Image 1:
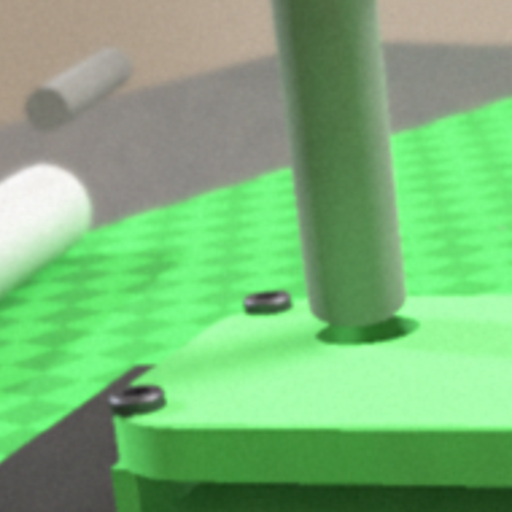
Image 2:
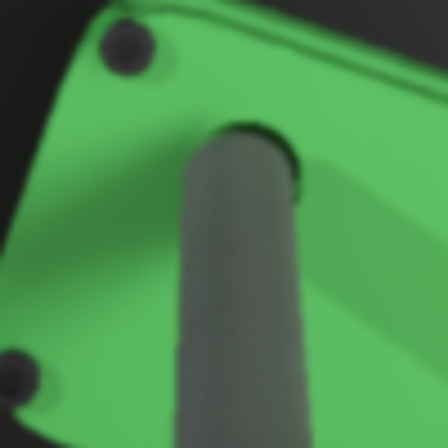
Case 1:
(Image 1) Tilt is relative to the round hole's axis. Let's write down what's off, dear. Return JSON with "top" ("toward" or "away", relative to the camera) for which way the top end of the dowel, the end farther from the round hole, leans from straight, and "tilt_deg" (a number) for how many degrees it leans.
{"top": "toward", "tilt_deg": 15}

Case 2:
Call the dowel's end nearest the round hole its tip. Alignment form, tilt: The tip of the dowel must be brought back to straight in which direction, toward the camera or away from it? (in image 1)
The tip must be brought back 15° toward the camera.

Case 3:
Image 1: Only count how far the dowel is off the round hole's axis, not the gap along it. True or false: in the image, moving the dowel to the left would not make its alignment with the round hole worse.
False

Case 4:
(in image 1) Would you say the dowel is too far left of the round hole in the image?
Yes

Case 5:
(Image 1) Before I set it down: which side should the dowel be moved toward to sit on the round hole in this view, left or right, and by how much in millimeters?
Right, 1 millimeter
